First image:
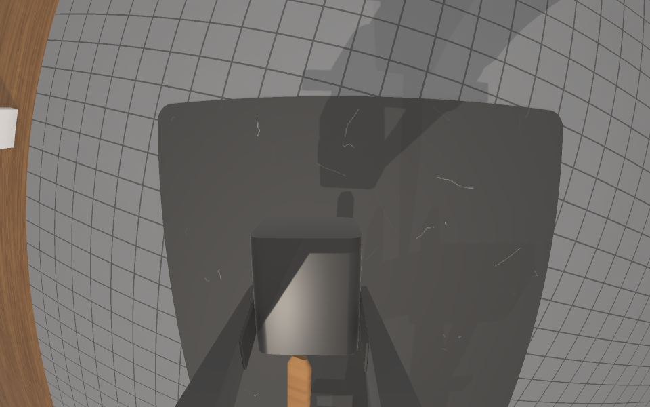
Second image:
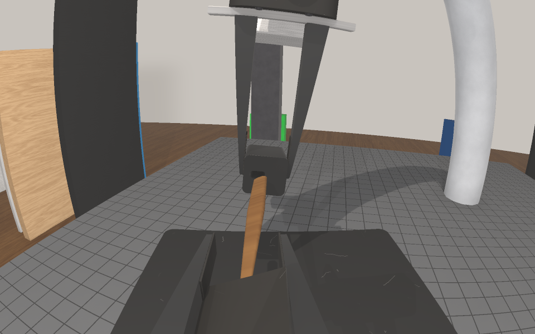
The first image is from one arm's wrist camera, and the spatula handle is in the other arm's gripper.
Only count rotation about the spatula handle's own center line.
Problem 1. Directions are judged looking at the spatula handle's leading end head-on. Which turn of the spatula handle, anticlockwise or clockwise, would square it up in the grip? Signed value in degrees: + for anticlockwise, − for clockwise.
20.3

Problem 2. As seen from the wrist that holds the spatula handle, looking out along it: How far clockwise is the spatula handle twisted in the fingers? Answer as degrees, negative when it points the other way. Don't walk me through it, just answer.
-20.3

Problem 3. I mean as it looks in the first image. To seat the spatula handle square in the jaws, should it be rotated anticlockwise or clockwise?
anticlockwise

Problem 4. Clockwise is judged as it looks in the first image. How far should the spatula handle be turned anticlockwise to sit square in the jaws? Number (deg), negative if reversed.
20.3
